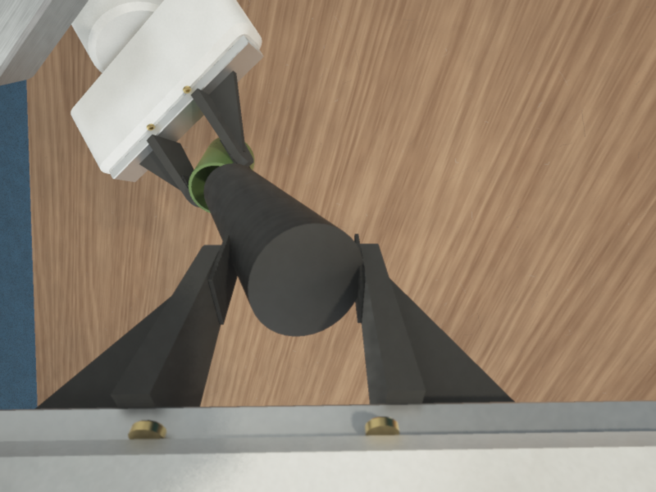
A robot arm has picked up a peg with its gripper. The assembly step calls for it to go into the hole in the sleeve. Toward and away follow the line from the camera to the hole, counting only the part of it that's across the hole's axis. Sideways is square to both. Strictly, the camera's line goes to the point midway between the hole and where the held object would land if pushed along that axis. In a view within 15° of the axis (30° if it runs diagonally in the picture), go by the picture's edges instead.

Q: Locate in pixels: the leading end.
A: (234, 192)
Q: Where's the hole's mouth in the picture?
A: (218, 190)
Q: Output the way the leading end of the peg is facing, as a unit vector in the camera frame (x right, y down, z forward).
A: [-0.39, -0.32, 0.86]
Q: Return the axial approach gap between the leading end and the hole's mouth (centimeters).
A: 2.88 cm
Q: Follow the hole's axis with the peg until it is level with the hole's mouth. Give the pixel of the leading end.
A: (241, 171)
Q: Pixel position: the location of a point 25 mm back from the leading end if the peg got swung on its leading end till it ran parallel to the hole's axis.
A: (226, 216)
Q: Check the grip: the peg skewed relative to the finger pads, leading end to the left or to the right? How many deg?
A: Left, 22°
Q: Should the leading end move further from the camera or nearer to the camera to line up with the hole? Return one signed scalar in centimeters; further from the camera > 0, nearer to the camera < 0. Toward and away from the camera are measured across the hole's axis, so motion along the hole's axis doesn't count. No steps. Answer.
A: 1.63
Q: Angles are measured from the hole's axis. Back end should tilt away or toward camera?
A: away
